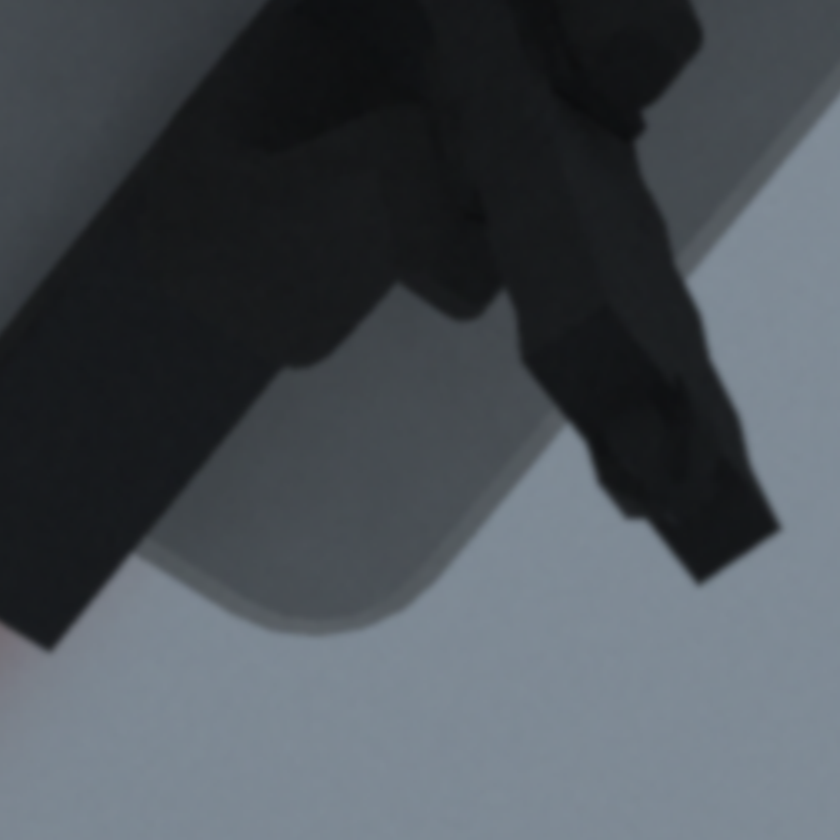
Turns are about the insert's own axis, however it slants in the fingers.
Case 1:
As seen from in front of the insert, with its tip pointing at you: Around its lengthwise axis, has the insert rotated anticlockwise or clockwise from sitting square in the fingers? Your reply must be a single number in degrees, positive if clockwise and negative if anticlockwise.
17
